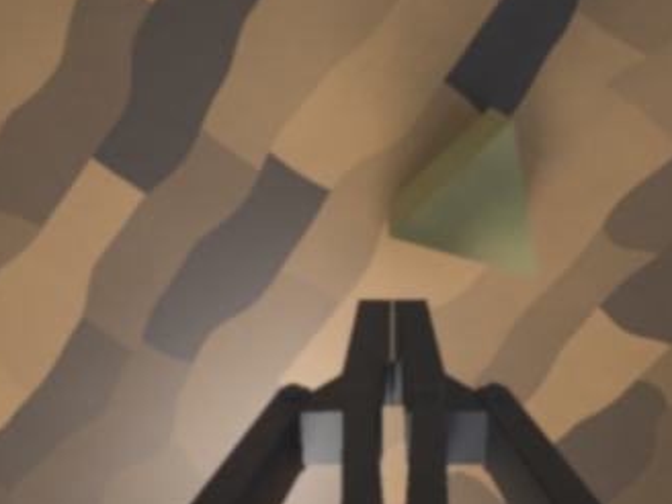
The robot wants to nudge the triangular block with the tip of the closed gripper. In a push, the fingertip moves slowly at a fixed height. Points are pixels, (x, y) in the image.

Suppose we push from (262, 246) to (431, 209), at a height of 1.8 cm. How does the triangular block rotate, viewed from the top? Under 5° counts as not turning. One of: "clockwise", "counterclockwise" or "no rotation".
no rotation
